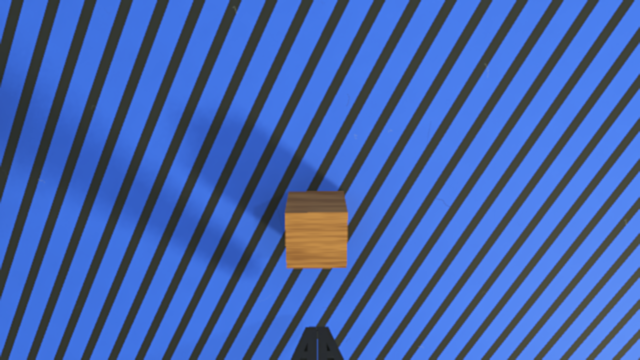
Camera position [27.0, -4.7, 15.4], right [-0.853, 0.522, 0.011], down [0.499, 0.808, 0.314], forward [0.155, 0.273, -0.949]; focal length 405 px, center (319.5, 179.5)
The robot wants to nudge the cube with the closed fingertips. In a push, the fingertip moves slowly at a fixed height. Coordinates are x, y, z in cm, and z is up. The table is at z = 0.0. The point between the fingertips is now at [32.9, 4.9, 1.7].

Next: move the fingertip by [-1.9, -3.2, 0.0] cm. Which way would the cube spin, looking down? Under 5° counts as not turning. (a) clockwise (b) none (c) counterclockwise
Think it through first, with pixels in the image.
The push goes from [317, 335] to [316, 254].
In the image, it goes mostly up.
The center of mass is at [316, 228]. Projected to the push's height, it's at [316, 235].
The push's line passes through the center of mass.
Pushing up, through the center of mass, slides it with almost no turn.
Answer: b
